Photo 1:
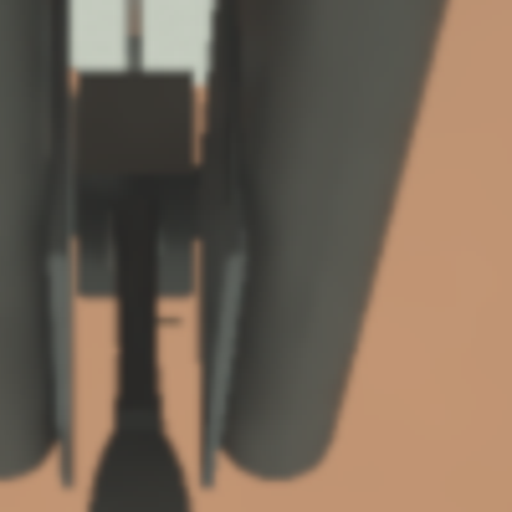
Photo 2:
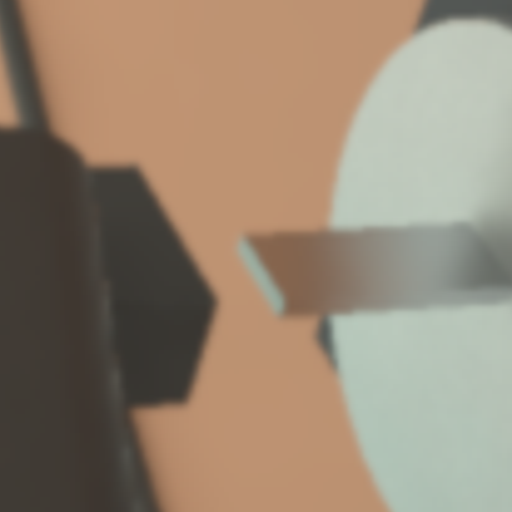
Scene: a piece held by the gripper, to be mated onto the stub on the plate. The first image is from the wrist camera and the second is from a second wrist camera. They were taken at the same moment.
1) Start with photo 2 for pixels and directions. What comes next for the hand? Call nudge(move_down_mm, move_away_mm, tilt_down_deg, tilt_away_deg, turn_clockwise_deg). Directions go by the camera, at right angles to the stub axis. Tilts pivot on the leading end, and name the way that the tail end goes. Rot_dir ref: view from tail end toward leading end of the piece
nudge(0.0, 0.0, 0, 0, 0)
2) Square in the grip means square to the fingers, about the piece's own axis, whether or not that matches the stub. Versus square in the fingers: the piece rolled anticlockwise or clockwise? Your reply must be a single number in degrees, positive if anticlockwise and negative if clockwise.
0
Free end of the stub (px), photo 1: (133, 66)
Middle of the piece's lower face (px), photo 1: (134, 131)
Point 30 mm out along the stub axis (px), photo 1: (137, 359)
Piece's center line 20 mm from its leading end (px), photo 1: (136, 328)
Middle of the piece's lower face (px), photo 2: (163, 281)
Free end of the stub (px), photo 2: (260, 275)
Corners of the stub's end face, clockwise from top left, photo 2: (241, 234), (284, 301), (279, 318), (236, 250)
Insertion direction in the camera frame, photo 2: [0.95, -0.02, 0.30]
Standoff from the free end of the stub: 7.1 mm
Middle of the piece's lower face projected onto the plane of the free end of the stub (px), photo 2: (260, 275)
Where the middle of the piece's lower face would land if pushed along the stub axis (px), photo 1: (133, 66)
